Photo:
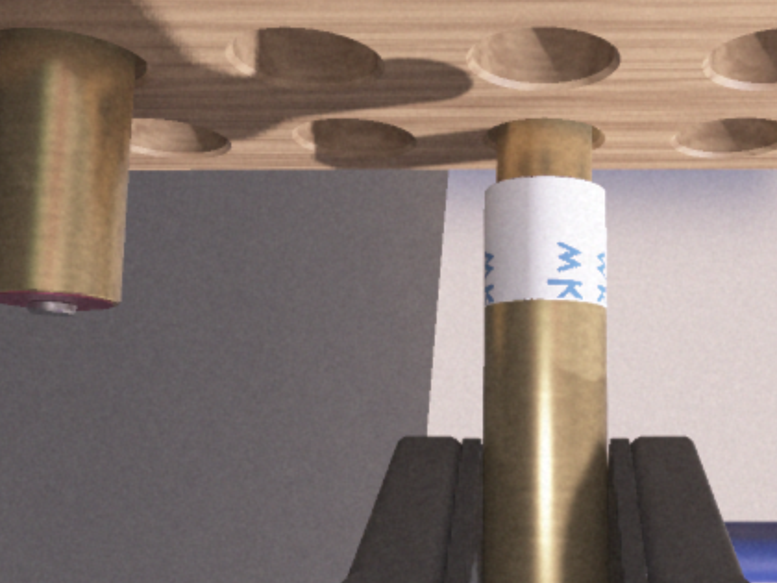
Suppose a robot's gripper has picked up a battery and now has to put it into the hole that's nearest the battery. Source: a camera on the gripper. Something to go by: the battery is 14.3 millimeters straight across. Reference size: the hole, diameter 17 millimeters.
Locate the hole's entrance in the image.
(543, 61)
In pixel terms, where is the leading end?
(544, 191)
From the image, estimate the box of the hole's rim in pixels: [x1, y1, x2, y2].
[472, 30, 614, 88]
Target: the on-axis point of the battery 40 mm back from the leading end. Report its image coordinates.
(545, 536)
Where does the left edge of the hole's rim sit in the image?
(472, 61)
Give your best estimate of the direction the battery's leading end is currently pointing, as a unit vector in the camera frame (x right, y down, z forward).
[0.00, -0.99, 0.13]
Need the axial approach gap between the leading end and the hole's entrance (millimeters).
15.5 mm
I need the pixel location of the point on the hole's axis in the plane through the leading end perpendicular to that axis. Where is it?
(543, 188)
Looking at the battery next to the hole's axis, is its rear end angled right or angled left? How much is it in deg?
0°
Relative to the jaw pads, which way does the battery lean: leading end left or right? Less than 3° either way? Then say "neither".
neither
